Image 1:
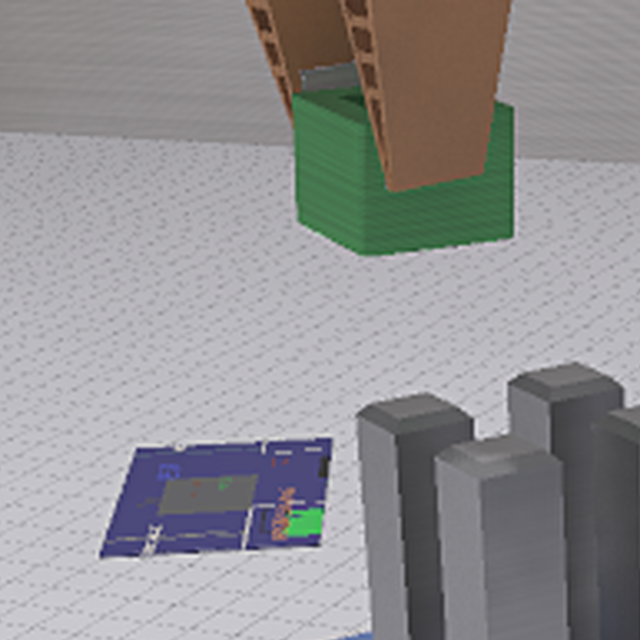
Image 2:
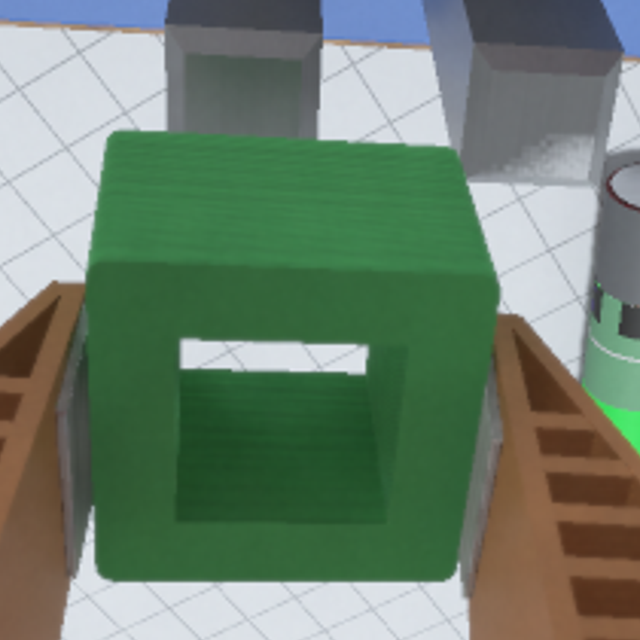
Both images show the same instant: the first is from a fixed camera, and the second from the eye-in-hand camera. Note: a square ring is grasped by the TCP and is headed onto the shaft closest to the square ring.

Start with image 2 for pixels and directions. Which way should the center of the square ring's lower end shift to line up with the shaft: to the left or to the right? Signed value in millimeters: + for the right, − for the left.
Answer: -3.9
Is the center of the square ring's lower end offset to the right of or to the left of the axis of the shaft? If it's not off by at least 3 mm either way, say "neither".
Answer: right
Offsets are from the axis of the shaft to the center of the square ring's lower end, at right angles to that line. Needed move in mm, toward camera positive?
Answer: 1.5 mm
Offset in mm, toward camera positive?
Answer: -1.5 mm
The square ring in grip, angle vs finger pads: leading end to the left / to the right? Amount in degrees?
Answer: left, 4°
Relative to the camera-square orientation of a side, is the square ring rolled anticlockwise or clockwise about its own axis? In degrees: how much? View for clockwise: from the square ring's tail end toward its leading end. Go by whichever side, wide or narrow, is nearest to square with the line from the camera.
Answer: clockwise, 6°
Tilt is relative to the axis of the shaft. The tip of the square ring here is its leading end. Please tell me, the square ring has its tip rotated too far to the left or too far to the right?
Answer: Too far to the left.
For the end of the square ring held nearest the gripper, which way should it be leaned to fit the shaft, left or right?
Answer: left
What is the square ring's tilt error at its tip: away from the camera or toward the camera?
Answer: The tip is off by 2° away from the camera.
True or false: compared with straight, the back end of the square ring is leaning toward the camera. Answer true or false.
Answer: true
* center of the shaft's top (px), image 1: (413, 405)
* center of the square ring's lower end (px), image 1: (403, 230)
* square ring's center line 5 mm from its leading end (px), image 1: (403, 200)
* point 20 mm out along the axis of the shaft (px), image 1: (406, 291)
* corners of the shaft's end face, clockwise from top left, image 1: (369, 403), (427, 391), (458, 406), (398, 418)
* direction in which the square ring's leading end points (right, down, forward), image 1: [0.00, 0.87, 0.49]
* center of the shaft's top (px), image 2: (242, 111)
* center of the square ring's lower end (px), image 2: (278, 290)
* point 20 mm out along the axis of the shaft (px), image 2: (236, 207)
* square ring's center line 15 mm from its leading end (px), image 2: (284, 389)
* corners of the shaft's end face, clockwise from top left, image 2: (183, 53), (302, 59), (297, 165), (185, 160)
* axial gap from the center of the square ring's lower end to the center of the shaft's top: 31.4 mm
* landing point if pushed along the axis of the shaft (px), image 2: (280, 126)
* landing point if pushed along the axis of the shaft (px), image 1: (415, 411)
